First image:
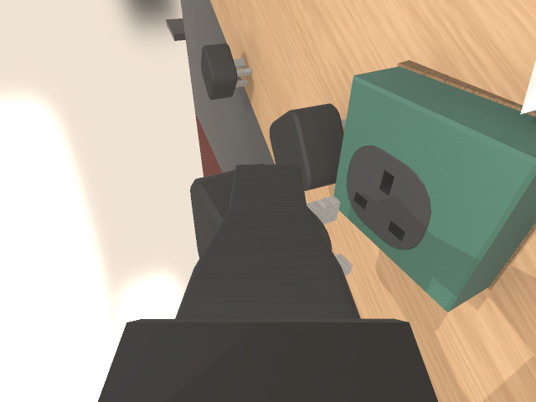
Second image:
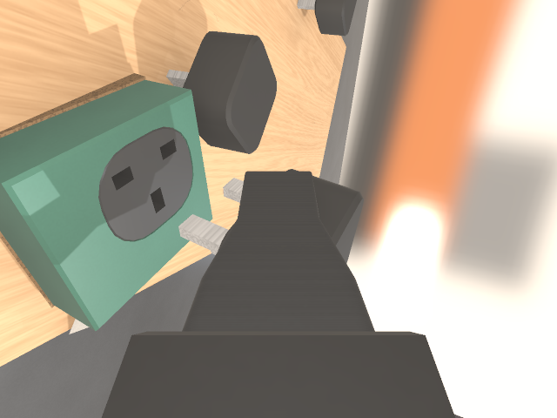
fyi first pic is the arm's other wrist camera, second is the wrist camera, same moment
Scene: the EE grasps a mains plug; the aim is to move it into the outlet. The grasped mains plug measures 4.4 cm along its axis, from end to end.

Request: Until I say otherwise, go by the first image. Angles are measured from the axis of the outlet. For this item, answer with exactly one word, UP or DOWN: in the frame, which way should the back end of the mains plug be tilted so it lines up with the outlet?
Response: DOWN

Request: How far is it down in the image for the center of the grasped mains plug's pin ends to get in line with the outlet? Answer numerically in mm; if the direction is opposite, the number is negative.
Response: -2.2

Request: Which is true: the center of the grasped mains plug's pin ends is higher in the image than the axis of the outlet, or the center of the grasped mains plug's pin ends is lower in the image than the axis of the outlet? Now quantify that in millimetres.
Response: 2.2 mm lower
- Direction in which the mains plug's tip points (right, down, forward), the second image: [-0.88, -0.34, 0.33]
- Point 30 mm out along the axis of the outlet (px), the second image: [219, 208]
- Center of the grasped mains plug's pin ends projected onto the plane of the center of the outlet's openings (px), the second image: [144, 200]
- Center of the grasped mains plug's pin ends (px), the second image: [210, 225]
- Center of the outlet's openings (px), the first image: [382, 197]
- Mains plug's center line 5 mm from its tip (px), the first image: [320, 227]
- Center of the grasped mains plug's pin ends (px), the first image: [332, 223]

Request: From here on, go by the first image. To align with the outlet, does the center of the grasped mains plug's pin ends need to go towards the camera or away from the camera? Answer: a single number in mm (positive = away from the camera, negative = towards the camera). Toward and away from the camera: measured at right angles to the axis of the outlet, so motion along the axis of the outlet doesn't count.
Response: +6.3
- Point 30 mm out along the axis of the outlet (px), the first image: [322, 221]
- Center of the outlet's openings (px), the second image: [153, 184]
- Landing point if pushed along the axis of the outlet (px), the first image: [394, 198]
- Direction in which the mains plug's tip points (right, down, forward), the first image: [0.88, -0.26, 0.40]

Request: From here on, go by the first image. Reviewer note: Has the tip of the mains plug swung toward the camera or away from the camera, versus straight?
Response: The tip has swung 2° away from the camera.

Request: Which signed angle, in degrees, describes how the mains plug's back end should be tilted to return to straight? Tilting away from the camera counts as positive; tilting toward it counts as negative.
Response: +2°
